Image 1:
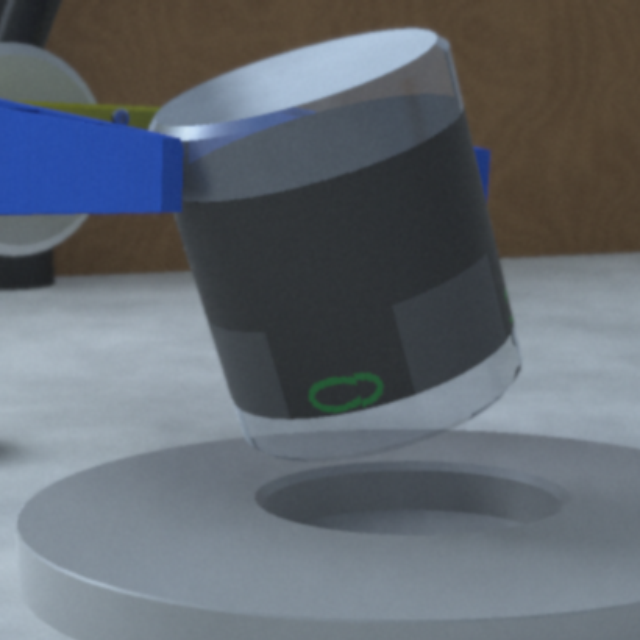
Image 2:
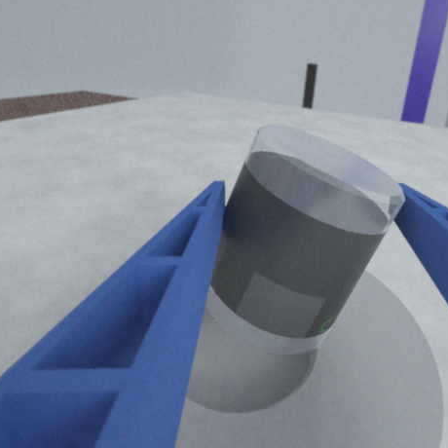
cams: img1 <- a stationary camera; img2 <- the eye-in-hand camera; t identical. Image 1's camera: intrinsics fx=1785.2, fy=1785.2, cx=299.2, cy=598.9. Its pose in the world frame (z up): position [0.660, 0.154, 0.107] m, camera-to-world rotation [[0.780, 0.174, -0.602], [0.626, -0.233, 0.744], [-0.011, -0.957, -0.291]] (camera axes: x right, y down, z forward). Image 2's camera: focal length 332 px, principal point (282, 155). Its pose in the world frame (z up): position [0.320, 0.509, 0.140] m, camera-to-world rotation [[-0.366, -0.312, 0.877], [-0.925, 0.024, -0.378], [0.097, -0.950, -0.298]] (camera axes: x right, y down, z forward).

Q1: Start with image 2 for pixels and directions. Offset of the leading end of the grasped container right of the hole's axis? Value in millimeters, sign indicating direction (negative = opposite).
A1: 8.2

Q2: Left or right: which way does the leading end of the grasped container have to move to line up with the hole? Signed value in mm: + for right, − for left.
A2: -8.2

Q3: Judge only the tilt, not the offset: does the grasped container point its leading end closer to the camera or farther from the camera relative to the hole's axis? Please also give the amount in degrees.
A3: Closer, 1°
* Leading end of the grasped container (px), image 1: (383, 400)
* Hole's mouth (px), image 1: (411, 494)
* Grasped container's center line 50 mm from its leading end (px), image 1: (322, 177)
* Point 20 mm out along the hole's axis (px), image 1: (412, 405)
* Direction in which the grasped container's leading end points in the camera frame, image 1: [0.27, 0.86, 0.43]
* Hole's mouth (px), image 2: (242, 335)
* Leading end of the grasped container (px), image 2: (263, 295)
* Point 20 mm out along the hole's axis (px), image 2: (244, 299)
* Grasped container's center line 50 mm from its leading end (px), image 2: (310, 201)
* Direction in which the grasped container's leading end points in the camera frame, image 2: [-0.40, 0.88, 0.26]
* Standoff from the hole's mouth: 22.1 mm
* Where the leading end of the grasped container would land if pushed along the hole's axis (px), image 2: (259, 334)
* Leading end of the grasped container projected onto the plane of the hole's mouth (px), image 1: (382, 500)

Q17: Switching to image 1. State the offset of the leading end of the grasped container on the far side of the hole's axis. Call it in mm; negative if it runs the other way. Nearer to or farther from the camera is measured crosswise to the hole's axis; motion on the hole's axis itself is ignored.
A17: -5.3

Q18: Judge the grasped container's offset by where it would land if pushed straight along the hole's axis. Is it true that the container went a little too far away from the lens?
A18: No
